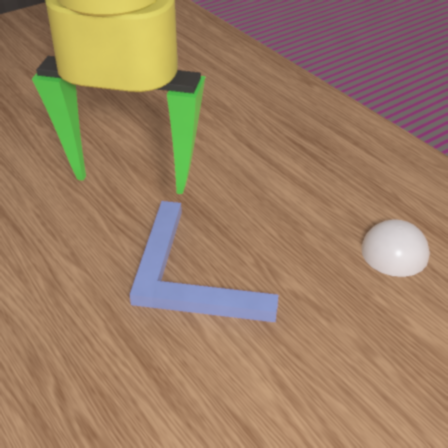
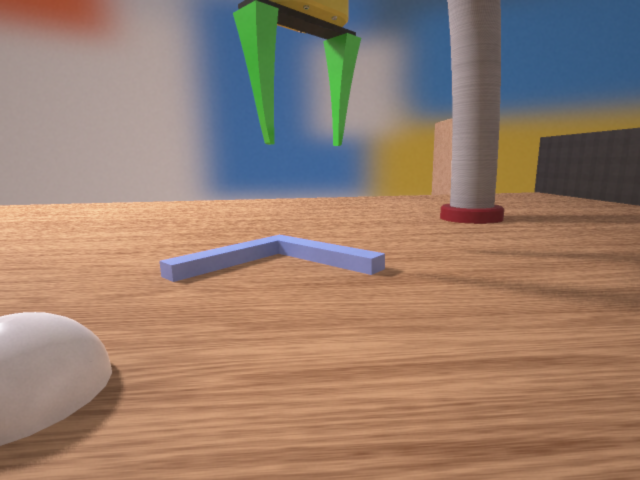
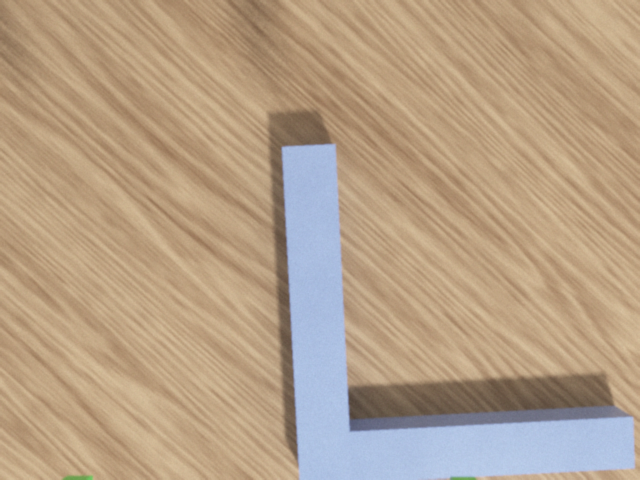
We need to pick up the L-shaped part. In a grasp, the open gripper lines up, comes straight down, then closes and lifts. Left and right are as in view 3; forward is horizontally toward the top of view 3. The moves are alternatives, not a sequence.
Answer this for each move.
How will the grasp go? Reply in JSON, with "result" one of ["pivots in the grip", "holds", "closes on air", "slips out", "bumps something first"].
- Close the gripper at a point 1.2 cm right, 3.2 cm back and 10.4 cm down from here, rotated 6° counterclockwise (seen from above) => {"result": "bumps something first"}
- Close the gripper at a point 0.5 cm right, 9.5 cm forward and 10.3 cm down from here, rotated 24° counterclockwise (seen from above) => {"result": "slips out"}
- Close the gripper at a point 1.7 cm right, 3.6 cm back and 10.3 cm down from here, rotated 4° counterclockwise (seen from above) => {"result": "bumps something first"}
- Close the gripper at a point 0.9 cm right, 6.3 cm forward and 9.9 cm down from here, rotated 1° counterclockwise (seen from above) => {"result": "holds"}
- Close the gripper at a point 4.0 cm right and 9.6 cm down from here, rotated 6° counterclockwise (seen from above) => {"result": "holds"}
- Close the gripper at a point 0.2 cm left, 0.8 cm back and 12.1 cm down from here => {"result": "bumps something first"}
